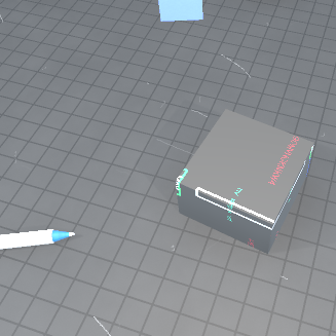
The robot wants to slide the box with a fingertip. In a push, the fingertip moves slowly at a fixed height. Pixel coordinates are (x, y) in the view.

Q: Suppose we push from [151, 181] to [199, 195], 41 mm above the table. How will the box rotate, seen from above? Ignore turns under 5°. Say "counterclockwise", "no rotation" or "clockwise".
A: counterclockwise

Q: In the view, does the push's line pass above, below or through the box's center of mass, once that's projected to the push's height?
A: Below it

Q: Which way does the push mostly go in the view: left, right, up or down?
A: right
